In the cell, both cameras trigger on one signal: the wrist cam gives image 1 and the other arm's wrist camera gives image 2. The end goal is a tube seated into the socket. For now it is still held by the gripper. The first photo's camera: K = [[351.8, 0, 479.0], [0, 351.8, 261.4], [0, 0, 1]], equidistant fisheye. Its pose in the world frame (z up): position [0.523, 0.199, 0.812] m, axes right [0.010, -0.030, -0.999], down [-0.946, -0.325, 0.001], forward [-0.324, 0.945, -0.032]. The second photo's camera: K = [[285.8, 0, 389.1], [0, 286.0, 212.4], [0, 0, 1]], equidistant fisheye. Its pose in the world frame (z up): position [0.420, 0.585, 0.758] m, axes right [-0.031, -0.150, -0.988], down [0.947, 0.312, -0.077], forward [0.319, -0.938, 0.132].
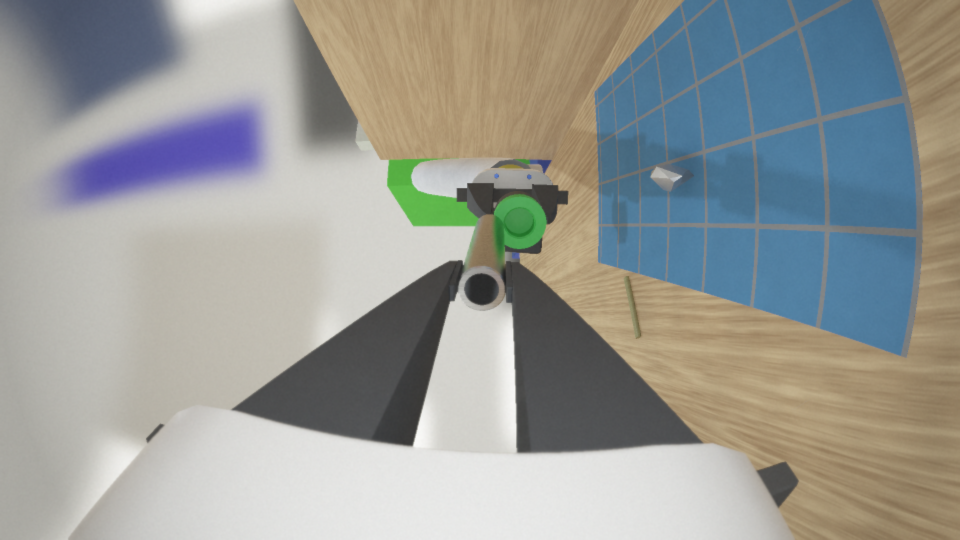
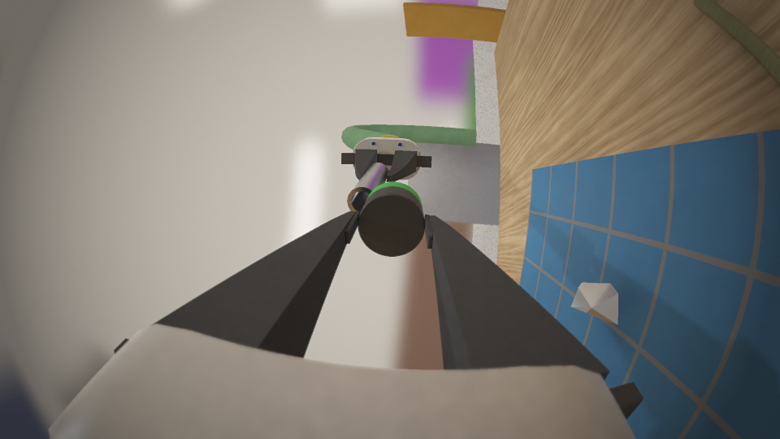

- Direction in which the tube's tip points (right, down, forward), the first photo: [0.06, -0.32, 0.94]
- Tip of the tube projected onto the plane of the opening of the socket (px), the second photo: (361, 202)
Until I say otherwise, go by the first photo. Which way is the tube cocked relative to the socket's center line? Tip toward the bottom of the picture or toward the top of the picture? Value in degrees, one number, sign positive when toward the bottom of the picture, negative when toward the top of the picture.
0.0
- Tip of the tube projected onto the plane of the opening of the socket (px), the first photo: (489, 228)
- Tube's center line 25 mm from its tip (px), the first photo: (488, 238)
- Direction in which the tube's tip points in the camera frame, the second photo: [-0.06, 0.32, -0.95]
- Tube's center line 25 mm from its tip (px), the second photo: (367, 191)
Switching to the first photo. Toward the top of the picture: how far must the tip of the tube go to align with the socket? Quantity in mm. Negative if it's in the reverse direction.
+4
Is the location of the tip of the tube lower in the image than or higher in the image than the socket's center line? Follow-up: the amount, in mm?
4 mm lower
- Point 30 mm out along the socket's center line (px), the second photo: (395, 196)
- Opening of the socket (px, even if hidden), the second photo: (393, 209)
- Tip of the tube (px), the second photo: (362, 201)
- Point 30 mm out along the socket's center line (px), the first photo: (522, 234)
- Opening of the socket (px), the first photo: (519, 223)
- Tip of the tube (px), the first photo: (489, 228)
